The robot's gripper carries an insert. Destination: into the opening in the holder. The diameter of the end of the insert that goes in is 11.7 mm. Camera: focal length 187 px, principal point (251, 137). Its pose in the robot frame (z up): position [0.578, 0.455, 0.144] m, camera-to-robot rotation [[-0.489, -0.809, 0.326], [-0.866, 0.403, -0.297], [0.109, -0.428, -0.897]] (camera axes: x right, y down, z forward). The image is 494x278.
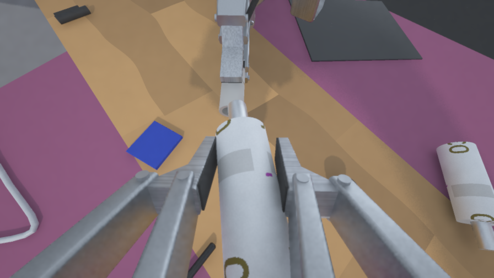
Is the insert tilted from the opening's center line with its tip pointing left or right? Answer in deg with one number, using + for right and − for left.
-9

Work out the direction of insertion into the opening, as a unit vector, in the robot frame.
[0.86, -0.50, 0.08]

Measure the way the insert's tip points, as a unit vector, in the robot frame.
[0.92, -0.36, -0.15]

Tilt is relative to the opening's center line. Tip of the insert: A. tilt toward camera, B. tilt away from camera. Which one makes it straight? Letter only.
A

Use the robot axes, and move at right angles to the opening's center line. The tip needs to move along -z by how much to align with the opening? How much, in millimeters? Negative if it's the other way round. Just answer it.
+13.4

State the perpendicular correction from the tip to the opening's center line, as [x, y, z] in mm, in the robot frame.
[2.7, 2.6, -13.4]

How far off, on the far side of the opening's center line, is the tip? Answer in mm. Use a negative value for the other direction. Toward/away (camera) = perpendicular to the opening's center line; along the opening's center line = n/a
-13.5

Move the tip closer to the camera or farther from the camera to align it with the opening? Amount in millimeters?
Farther, 13.5 mm
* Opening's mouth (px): (231, 111)
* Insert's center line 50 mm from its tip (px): (248, 182)
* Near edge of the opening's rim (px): (231, 107)
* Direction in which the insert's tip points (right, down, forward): [-0.15, -0.83, 0.54]
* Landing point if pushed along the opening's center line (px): (237, 101)
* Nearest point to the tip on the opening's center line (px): (230, 115)
